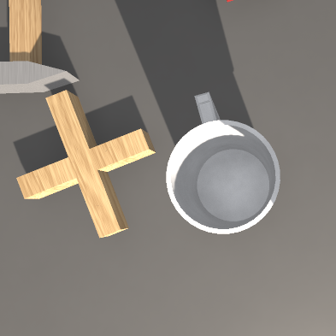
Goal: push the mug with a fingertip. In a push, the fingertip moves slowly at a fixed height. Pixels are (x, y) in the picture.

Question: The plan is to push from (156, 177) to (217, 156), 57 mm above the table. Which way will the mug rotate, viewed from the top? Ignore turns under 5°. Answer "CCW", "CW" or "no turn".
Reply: CW
